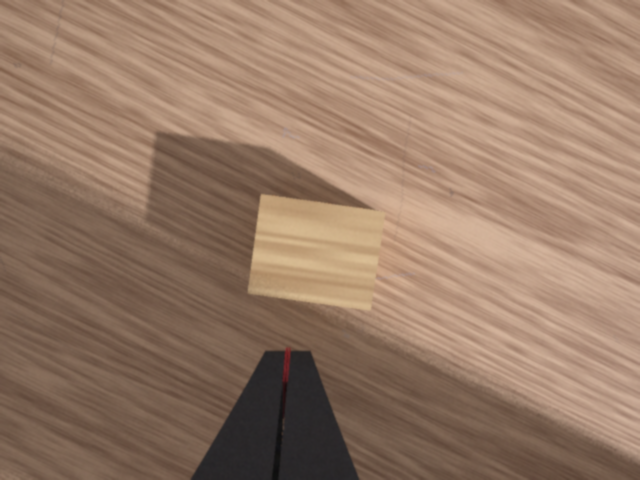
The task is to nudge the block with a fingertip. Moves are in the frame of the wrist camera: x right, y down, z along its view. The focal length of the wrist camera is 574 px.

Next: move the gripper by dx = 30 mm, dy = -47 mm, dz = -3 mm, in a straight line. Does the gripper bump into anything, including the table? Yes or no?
Yes
